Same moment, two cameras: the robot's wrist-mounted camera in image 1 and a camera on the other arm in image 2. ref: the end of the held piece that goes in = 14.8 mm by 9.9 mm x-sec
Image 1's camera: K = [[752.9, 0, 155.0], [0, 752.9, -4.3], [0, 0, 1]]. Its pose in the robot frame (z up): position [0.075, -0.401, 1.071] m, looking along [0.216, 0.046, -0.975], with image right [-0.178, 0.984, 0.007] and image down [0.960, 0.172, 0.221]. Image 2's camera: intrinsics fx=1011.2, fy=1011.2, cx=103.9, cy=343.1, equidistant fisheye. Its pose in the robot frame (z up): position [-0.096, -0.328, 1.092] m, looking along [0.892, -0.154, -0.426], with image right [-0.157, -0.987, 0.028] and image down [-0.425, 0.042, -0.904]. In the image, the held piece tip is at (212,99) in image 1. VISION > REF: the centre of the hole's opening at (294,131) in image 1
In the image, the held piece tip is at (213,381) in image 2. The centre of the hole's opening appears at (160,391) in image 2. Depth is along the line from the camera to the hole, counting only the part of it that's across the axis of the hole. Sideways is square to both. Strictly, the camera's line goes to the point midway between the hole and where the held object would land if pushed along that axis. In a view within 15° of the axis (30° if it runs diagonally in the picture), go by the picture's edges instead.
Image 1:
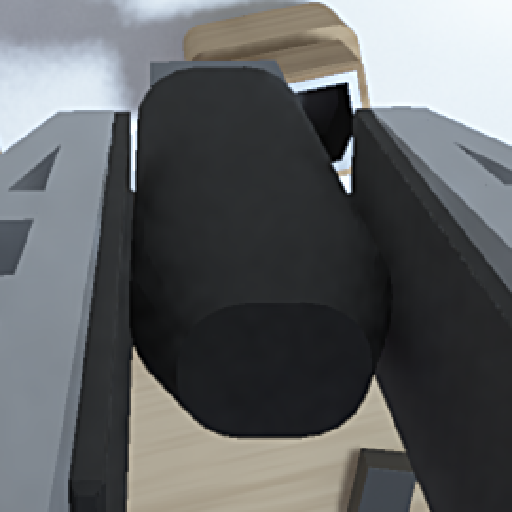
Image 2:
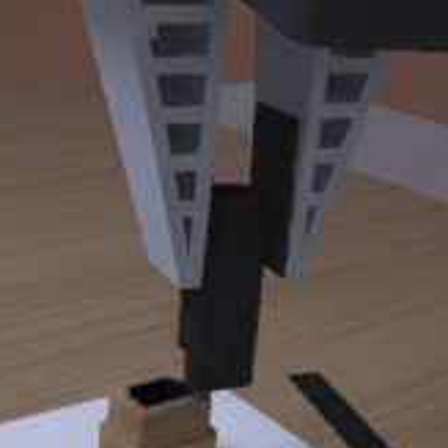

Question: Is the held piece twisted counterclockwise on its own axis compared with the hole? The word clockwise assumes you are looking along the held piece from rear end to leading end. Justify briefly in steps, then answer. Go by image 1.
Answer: Across its leading end, its midline runs from (150,100) to (273,98)
Matched to the hole, that would run from (152,111) to (273,87)
So it's rolled about 11° clockwise
Answer: No

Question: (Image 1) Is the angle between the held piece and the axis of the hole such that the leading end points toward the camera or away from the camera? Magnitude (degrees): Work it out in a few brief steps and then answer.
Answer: If it were straight, the held piece would be seen about 21° from end-on
It's seen about 21° from end-on
Its rear end leans 21 - 21 = 0°
Answer: 0°

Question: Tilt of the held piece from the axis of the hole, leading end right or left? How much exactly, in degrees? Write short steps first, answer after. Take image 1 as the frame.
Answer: Leading end at (212,99)
30 mm back along its center line: (241,230)
If it were straight, that would be at (241,230)
The difference has a component of 0.0 px right
At about 12.26 px/mm, that's 0.0 / 12.26 = 0.0 mm
Its rear end leans asin(0.0 / 30) = 0° that way
Answer: 0°

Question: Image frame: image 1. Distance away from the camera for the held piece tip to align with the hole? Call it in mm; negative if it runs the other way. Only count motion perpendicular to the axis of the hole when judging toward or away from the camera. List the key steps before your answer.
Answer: Image 1: leading end at (212,99), hole at (294,131)
Image 2: leading end at (213,381), hole at (160,391)
Let g be the gap along the axis, d the offset away from image 1's camera, and s the offset to the right in image 1
s ≈ -8.2 mm
In image 1 it looks -7.3 mm out along the axis: 0.43 g + 0.9 d + 0.09 s = -7.3
In image 2 it looks 3.0 mm out along the axis: 0.88 g + 0.34 d - 0.32 s = 3.0
Solving: g = 4.0 mm, d = -9.2 mm
Answer: 9.2
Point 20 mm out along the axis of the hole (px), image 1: (331,209)
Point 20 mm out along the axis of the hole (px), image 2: (164,313)
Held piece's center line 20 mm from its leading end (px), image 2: (220,302)
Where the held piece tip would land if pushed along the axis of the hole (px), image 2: (212,396)
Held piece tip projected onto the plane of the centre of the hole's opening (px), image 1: (209,88)

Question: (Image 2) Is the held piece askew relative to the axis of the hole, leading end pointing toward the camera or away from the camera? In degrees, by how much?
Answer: 0°
